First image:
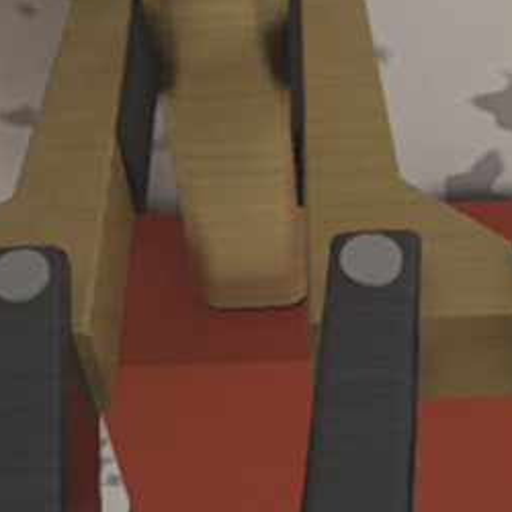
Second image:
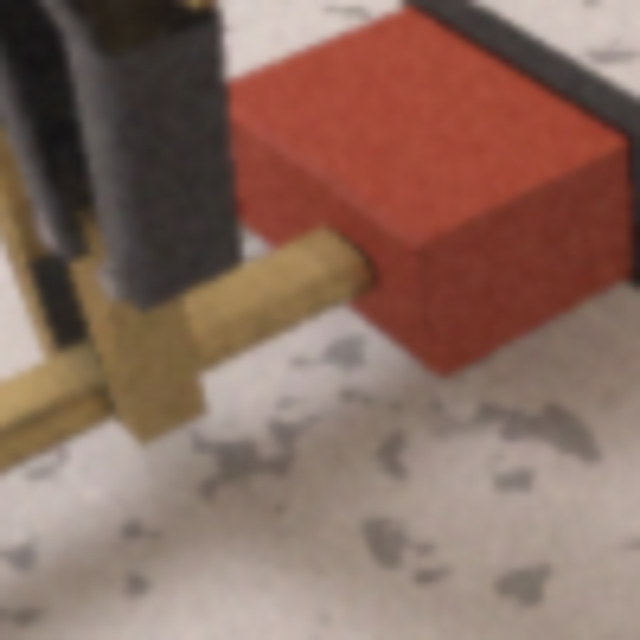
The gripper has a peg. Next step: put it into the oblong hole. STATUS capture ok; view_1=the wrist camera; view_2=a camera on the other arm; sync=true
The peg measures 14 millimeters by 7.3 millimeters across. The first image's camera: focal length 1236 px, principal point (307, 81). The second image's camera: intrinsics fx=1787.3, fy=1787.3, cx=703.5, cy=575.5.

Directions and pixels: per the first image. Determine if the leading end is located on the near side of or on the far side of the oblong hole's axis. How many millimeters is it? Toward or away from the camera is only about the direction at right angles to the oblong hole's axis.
0.8 mm to the near side

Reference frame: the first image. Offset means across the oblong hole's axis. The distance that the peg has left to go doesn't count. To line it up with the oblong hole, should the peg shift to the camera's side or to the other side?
the other side

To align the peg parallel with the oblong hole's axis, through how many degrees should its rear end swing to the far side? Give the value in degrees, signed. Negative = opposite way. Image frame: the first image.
0

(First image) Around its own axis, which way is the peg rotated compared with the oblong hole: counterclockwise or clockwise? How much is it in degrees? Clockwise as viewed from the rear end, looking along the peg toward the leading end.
1 degree counterclockwise
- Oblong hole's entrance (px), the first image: (255, 284)
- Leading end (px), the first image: (253, 282)
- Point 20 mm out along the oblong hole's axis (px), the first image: (240, 175)
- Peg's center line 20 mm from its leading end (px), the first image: (238, 171)
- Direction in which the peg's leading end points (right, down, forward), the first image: [0.05, 0.72, 0.69]
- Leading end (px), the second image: (345, 260)
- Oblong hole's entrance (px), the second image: (354, 260)
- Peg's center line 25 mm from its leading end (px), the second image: (203, 329)
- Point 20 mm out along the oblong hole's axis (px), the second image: (242, 314)
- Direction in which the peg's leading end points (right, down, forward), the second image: [0.73, -0.49, 0.48]
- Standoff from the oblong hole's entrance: 1.6 mm
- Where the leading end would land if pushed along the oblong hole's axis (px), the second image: (353, 255)
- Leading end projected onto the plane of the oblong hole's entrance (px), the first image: (254, 289)
